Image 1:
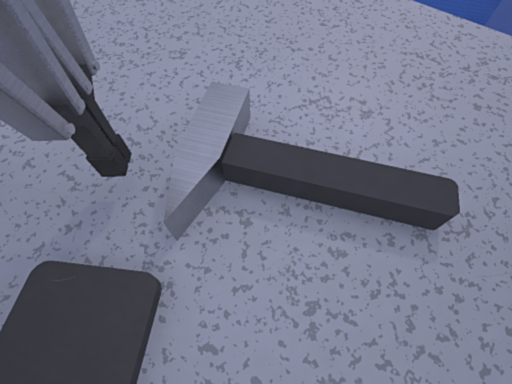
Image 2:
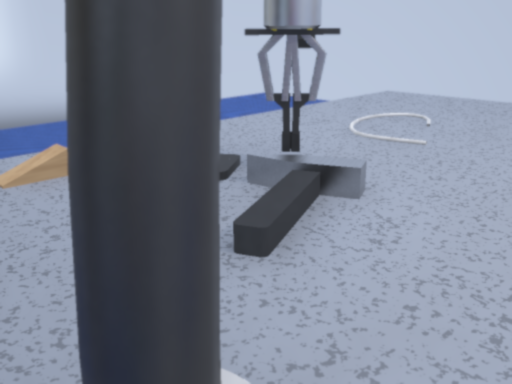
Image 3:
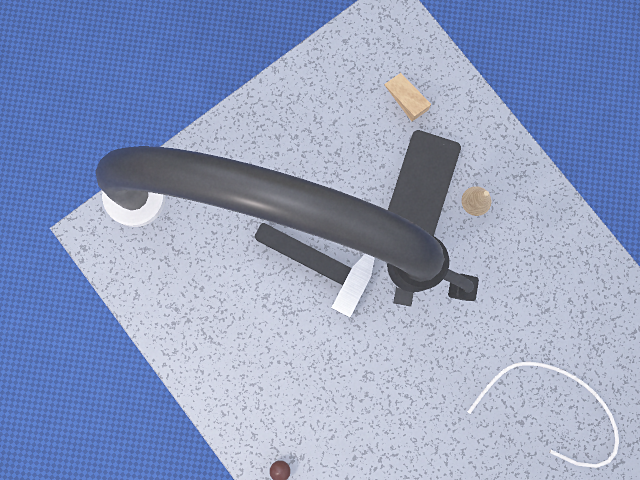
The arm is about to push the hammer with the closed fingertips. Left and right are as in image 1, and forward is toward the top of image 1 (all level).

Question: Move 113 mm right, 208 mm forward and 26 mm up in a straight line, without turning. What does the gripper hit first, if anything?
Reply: Nothing
